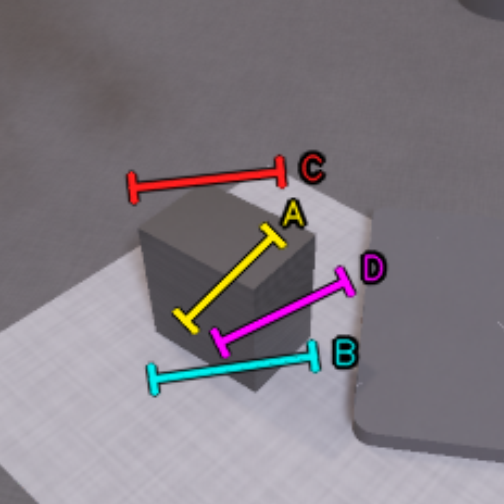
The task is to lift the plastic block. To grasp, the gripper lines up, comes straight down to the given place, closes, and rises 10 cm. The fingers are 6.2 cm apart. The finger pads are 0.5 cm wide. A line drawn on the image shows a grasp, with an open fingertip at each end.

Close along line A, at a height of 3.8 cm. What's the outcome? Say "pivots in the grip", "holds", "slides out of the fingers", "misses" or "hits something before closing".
holds
